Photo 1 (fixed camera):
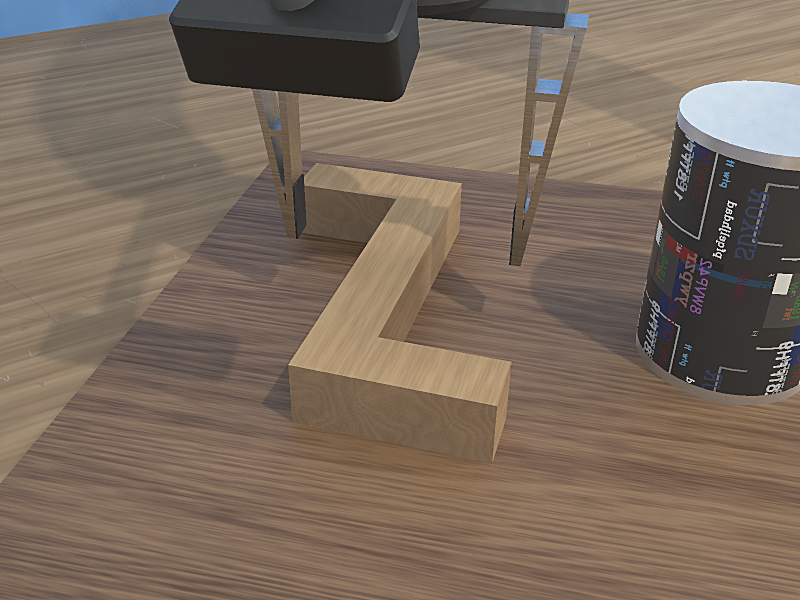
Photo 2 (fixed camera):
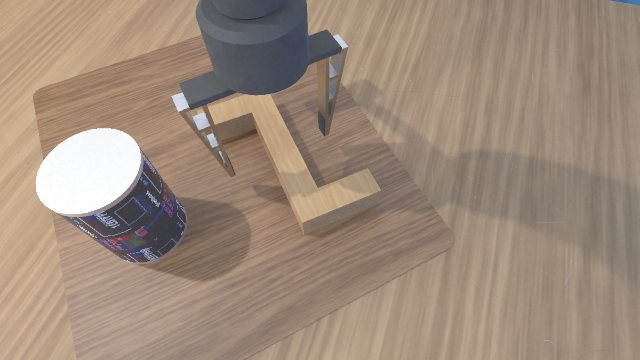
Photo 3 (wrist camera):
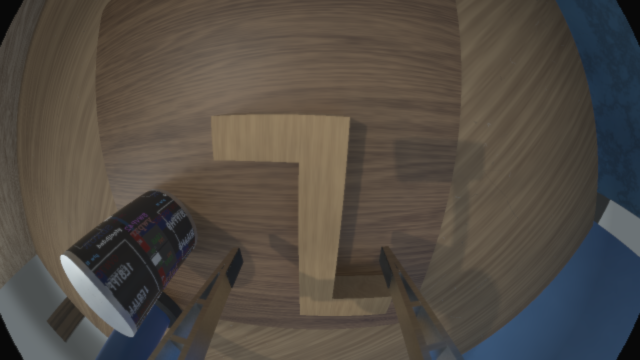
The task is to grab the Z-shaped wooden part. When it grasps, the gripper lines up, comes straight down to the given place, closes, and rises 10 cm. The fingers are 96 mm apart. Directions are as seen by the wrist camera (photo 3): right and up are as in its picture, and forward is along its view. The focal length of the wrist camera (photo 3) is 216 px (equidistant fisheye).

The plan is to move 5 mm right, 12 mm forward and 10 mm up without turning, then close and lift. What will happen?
It's held firmly, and lifts cleanly.

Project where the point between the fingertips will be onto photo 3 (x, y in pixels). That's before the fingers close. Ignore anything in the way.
(316, 238)

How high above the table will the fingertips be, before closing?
20 mm
